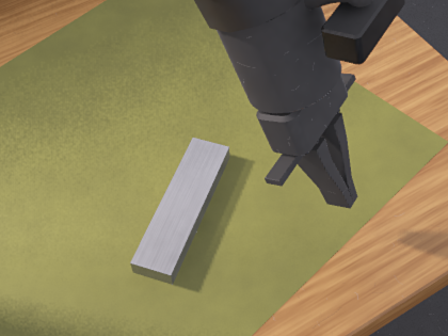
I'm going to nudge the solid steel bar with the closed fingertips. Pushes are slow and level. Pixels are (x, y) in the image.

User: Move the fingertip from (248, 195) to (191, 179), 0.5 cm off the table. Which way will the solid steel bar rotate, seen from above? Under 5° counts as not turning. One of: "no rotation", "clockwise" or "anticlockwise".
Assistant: anticlockwise
